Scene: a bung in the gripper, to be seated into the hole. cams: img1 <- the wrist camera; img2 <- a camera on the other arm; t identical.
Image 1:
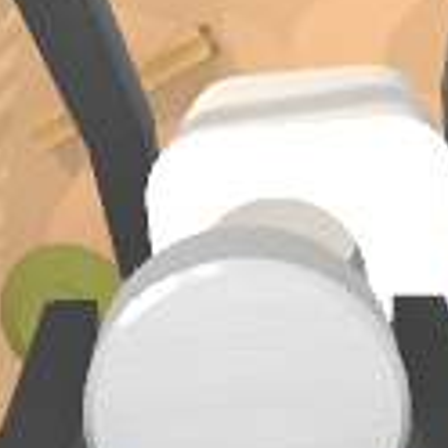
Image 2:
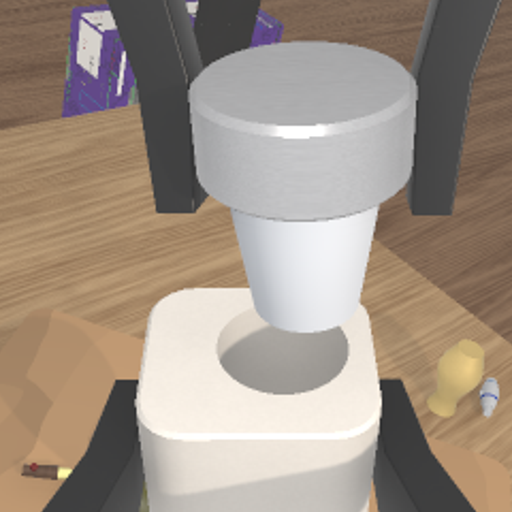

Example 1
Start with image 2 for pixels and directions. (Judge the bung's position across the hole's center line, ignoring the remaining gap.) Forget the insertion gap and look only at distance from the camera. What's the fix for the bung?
Move it away from the camera.
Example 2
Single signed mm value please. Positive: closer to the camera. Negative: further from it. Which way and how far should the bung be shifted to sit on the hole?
-1.7
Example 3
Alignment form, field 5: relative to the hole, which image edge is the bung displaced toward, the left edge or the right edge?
Right edge
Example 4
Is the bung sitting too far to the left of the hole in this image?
No
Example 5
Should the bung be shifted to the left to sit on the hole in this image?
Yes
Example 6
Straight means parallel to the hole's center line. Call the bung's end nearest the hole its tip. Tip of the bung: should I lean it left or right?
Left.
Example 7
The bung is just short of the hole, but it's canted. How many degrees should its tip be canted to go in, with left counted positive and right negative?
+3°
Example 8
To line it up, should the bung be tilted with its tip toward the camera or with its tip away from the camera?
Tilt it 3° with its tip away from the camera.
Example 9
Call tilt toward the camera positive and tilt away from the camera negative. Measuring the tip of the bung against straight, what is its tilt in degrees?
+3°
